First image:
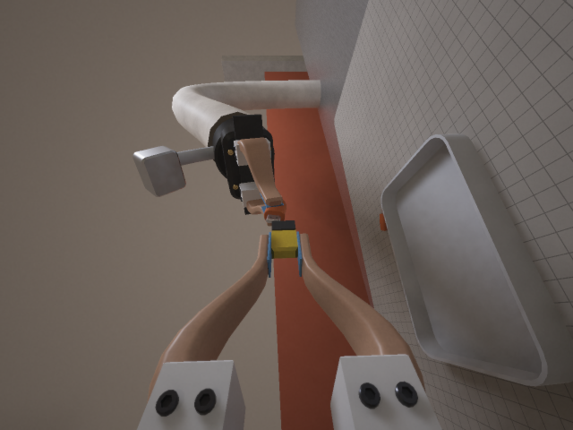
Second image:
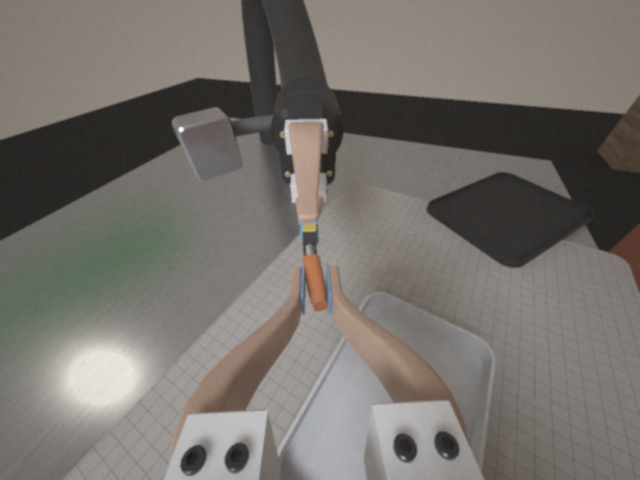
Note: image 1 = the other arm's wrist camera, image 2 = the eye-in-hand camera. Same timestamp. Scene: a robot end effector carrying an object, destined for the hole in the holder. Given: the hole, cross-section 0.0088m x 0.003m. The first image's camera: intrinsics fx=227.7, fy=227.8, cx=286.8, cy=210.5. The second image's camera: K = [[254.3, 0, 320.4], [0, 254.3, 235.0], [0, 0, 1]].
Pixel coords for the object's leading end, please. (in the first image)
[272, 221]
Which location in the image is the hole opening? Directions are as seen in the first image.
[283, 225]
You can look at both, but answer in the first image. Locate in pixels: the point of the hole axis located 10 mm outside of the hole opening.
[282, 216]
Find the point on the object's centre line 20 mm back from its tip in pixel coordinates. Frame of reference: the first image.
[276, 208]
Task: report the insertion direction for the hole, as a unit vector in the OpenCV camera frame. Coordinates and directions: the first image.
[0.04, 0.52, -0.85]
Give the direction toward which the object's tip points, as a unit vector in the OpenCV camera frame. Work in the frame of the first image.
[-0.06, 0.39, -0.92]
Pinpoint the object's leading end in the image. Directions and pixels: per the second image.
[309, 249]
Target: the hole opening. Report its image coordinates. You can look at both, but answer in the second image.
[310, 250]
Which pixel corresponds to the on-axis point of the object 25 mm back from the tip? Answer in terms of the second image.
[318, 295]
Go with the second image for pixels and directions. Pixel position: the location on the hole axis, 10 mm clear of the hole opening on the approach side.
[310, 266]
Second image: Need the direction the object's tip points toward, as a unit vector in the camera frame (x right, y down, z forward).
[-0.19, -0.77, 0.61]
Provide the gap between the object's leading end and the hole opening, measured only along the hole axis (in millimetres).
4 mm
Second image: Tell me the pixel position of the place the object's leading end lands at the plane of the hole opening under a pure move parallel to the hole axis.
[309, 243]
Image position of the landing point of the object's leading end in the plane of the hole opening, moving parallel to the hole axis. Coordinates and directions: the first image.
[272, 225]
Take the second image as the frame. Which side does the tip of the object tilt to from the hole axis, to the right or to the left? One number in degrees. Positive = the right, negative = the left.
-8
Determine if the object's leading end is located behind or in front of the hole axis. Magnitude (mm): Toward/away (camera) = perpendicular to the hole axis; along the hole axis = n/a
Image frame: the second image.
In front, 6 mm
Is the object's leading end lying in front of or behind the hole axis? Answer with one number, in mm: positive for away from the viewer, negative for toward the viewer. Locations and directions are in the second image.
-6
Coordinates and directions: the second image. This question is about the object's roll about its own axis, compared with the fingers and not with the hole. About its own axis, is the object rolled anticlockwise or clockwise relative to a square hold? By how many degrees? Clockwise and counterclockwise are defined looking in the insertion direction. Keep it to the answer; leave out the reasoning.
Anticlockwise, 6 degrees
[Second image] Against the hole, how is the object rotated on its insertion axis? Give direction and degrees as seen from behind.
Anticlockwise 6°
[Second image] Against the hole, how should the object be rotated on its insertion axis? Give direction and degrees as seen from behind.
Clockwise 6°
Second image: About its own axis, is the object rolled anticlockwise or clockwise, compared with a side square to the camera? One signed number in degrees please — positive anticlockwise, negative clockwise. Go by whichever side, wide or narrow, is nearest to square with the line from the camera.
1
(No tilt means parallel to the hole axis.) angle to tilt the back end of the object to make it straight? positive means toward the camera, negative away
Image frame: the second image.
+6°
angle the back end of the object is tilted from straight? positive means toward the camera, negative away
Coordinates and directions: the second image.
-6°
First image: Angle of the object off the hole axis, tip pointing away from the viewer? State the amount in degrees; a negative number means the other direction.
-8
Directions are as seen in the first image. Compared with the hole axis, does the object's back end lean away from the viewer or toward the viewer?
Away
